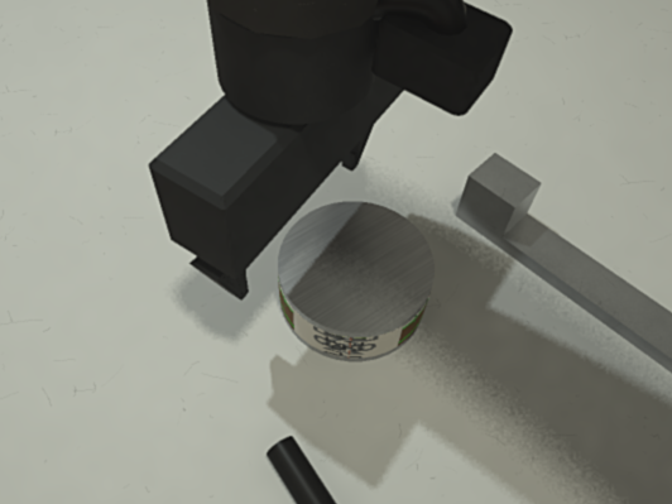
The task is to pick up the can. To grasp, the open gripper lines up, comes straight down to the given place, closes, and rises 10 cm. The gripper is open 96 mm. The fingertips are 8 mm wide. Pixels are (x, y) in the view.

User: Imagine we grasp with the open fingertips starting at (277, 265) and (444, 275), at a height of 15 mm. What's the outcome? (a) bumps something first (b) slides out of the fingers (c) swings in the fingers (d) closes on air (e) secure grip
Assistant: e
